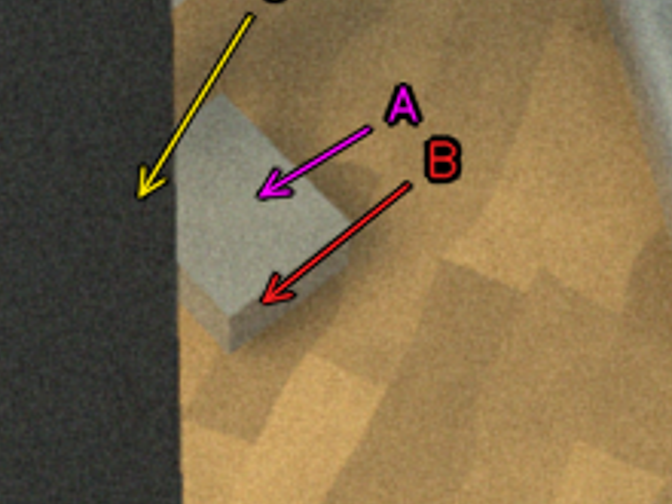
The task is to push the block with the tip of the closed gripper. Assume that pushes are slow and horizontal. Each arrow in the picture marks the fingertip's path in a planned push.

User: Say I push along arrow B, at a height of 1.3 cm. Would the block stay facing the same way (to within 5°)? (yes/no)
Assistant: no
